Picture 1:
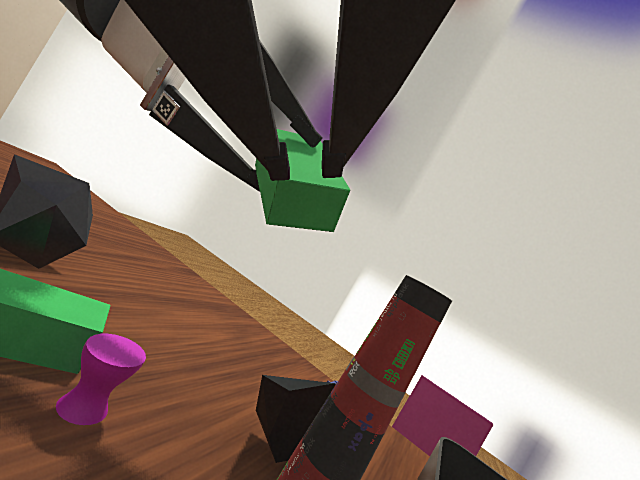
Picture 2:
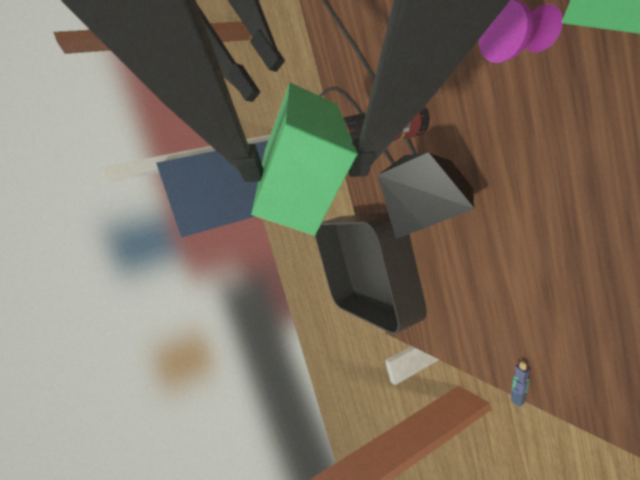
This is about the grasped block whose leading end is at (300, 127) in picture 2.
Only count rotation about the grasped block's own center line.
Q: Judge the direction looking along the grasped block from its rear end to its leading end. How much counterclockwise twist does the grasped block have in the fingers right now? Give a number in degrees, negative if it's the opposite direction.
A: -25
